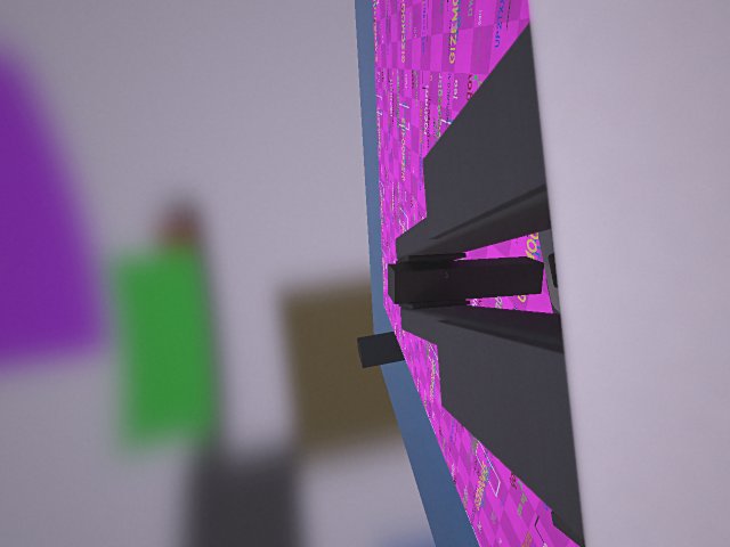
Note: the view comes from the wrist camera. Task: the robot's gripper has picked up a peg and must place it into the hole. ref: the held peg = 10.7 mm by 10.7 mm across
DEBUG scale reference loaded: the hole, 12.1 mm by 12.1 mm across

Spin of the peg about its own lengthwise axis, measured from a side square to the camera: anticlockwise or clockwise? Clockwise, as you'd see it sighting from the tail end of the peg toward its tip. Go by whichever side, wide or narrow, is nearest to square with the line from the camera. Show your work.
Across its tip, its midline runs from (531, 289) to (534, 259)
Square to the camera, that would run from (534, 290) to (531, 258)
So it's rolled about 17° clockwise
=> clockwise
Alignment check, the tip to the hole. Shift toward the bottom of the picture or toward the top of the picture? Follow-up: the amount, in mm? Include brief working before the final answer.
Tip at (532, 274), hole at (562, 268)
Gap along the axis ≈ 10.1 mm
Pushed straight in, it lands at (560, 272)
Its miss has a component of 4.6 px toward the bottom of the picture
Scale that way ≈ 2.94 px/mm
Offset = 4.6 / 2.94 = 1.6 mm
=> 1.6 mm up
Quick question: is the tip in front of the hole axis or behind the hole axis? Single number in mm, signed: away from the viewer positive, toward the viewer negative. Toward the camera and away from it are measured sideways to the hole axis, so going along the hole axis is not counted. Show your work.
Tip at (532, 274), hole at (562, 268)
Gap along the axis ≈ 10.1 mm
Pushed straight in, it lands at (560, 272)
Its miss has a component of 2.4 px away from the viewer
Scale that way ≈ 2.01 px/mm
Offset = 2.4 / 2.01 = 1.2 mm
=> 1.2
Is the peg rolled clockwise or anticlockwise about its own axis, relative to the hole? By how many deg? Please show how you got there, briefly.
Across its tip, its midline runs from (531, 289) to (534, 259)
Matched to the hole, that would run from (535, 290) to (530, 259)
So it's rolled about 26° clockwise
=> 26 deg clockwise
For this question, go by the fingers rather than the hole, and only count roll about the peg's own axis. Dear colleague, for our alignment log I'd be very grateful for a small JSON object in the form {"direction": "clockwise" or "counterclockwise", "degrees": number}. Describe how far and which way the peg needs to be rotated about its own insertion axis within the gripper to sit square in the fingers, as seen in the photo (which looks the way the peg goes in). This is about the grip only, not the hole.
{"direction": "counterclockwise", "degrees": 18}
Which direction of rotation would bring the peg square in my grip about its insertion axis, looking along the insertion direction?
Counterclockwise
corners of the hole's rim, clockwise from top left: (547, 255), (570, 246), (578, 282), (554, 288)
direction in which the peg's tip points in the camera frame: [0.99, -0.05, 0.14]
